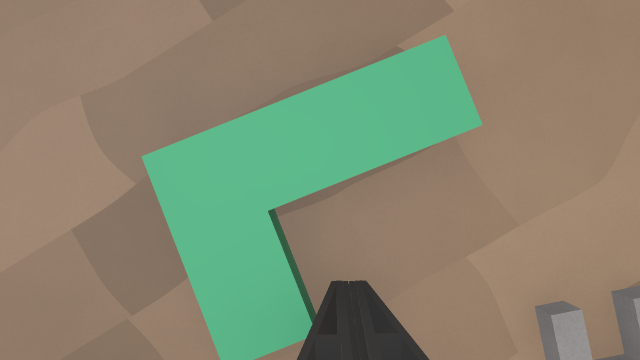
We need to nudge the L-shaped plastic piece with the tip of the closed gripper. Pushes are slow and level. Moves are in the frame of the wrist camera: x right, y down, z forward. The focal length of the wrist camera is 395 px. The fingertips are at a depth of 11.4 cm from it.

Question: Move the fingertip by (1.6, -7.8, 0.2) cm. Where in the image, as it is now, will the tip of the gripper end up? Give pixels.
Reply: (404, 39)

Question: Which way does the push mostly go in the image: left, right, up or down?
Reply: up

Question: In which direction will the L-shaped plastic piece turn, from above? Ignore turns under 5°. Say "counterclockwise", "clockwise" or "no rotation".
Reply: counterclockwise
